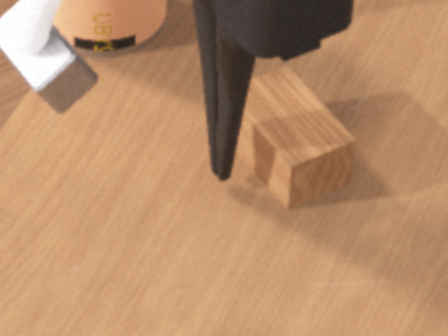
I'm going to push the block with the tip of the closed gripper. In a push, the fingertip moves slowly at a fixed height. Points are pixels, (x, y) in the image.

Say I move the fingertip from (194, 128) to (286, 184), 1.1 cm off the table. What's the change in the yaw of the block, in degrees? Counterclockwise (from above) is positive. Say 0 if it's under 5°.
9
